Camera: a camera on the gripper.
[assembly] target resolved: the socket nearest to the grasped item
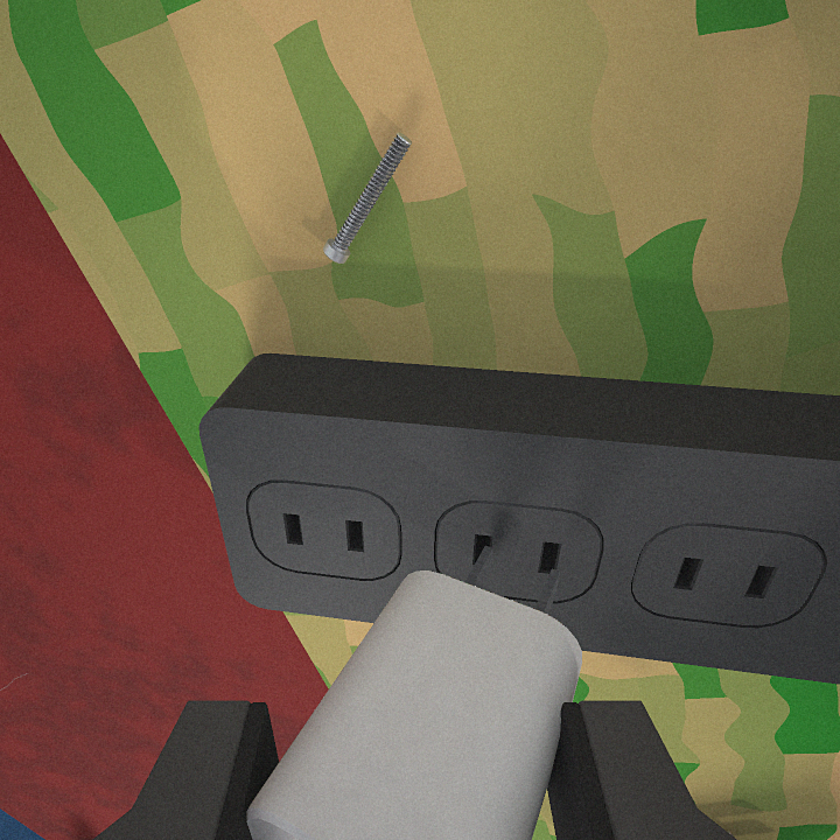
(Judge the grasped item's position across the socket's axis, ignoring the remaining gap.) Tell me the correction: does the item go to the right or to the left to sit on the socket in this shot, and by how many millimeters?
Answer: To the left, 0.9 millimeters
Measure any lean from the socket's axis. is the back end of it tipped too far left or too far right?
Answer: left
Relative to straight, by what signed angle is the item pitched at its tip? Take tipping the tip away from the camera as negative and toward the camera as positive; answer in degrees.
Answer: -1.8°
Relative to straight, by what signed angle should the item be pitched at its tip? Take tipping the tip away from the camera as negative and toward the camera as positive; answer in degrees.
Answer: +1.8°
